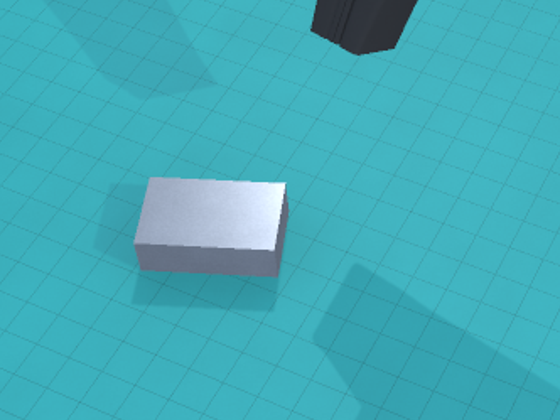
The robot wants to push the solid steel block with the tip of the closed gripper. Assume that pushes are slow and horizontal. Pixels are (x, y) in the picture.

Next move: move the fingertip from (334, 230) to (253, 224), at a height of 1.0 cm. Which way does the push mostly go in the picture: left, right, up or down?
left

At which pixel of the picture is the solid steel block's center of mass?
(213, 226)

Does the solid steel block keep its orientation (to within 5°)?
Yes
